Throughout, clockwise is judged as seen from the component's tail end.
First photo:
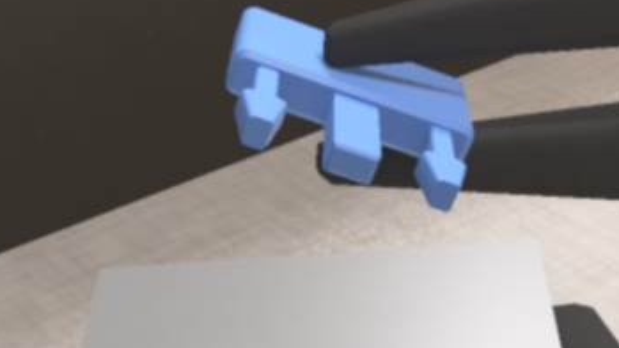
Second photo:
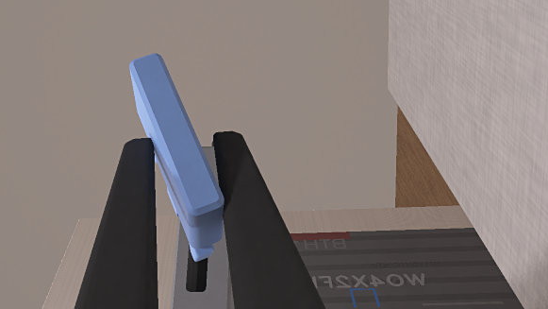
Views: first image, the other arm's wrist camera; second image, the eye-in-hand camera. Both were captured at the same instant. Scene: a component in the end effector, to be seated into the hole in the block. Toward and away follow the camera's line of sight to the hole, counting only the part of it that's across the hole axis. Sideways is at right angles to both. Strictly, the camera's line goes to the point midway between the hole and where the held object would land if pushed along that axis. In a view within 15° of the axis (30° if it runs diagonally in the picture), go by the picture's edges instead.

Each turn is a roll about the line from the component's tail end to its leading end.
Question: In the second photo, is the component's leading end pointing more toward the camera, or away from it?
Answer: away

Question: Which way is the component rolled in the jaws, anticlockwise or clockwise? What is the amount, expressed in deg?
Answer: anticlockwise, 17 degrees

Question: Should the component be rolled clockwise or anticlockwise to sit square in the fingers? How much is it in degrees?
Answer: clockwise, 17 degrees
